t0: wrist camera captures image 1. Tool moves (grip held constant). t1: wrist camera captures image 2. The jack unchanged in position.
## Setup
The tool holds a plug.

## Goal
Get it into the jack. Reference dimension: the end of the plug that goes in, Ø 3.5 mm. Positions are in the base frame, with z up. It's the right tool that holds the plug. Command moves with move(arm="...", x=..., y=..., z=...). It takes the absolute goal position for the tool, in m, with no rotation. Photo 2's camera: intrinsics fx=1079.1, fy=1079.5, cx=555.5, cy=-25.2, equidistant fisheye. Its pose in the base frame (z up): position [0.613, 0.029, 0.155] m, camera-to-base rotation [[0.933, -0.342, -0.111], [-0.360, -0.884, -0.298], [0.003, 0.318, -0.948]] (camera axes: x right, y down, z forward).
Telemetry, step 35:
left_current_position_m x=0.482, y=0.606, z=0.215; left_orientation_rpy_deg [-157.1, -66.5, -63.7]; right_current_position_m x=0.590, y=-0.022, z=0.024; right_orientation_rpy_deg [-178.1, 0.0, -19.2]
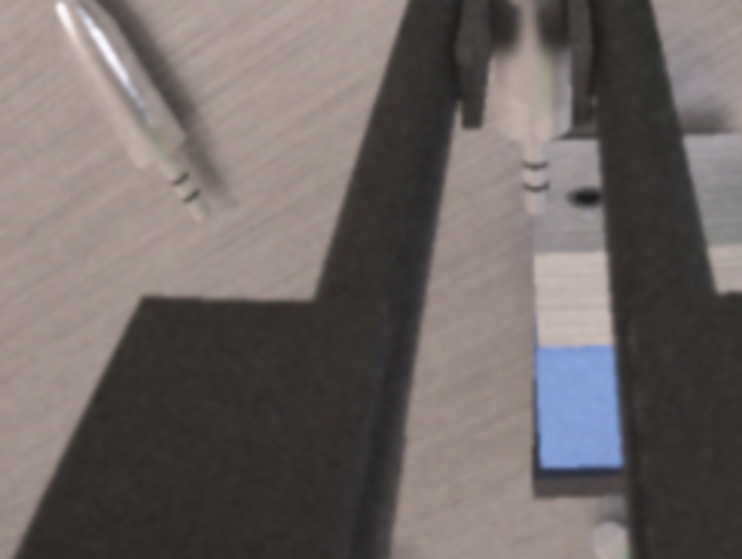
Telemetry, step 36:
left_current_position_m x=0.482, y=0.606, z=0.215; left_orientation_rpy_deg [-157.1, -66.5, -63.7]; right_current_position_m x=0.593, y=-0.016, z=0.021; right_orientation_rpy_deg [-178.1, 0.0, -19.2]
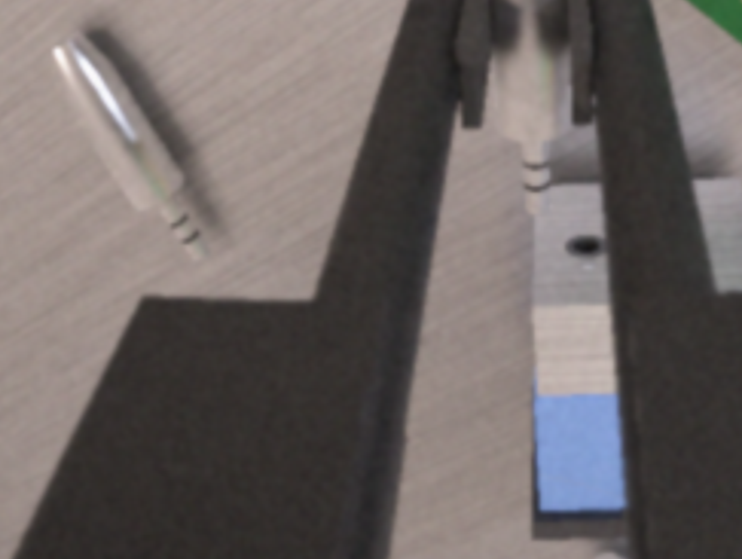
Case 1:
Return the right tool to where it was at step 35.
move(arm="right", x=0.590, y=-0.022, z=0.024)
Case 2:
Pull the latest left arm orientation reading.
[-157.1, -66.5, -63.7]
